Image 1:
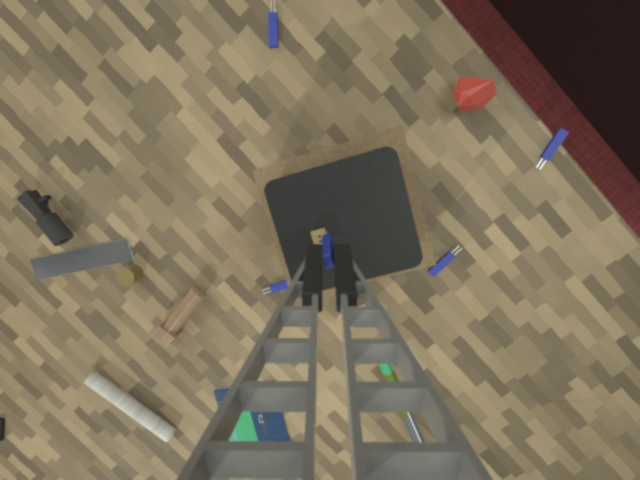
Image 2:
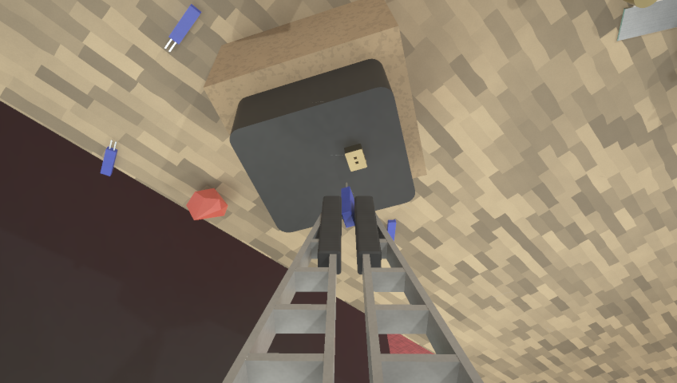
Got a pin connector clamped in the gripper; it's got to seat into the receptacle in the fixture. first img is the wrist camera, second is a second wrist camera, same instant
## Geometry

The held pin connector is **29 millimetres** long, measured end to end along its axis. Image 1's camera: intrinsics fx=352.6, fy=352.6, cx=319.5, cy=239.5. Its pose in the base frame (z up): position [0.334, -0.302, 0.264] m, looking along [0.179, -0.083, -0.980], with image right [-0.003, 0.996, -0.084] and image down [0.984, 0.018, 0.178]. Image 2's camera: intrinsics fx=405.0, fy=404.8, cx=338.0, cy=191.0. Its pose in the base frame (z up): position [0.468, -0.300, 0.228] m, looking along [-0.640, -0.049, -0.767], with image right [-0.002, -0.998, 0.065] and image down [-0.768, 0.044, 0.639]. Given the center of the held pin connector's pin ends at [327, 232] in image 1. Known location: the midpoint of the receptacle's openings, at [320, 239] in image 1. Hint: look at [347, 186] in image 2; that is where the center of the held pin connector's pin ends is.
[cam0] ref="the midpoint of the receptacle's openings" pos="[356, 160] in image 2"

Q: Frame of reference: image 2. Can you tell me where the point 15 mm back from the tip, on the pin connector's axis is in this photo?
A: [347, 202]
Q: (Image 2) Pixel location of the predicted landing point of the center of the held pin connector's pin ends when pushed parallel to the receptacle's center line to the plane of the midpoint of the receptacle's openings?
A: [345, 170]
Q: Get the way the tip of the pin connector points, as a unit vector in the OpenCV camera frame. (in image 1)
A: [0.01, -0.42, 0.91]
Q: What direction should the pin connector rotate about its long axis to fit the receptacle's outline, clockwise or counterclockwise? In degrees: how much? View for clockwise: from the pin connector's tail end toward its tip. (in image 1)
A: Hard to tell from this view: probably between 14° clockwise and 24° counterclockwise. I'd look again from closer, or from another side.
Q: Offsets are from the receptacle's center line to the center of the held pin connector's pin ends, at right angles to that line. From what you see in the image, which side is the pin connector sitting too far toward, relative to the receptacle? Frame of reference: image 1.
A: The right
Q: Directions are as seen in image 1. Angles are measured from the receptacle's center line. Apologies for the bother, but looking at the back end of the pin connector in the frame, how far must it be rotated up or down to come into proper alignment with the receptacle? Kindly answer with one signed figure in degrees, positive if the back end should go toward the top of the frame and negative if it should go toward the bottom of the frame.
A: +15°
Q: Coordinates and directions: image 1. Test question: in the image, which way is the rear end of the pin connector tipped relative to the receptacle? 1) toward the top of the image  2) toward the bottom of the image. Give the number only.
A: 2
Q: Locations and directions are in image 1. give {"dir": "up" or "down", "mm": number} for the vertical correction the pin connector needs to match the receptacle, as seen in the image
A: {"dir": "down", "mm": 5.1}
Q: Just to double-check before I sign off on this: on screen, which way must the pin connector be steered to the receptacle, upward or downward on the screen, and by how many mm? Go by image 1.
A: Downward, 5.1 mm
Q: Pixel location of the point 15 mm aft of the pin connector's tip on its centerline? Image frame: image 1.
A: [328, 246]
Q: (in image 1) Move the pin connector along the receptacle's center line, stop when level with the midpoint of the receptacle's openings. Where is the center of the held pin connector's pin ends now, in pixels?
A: [329, 229]
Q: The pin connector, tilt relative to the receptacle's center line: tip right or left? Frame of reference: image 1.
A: left
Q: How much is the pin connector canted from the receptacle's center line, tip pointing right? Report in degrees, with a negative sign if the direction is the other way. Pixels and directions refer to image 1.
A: -4
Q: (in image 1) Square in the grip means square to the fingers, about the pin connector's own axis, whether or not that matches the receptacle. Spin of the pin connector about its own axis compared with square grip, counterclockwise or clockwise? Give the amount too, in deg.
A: Can't tell exactly from this view: probably between 7° clockwise and 30° counterclockwise. A closer look or another angle would help.
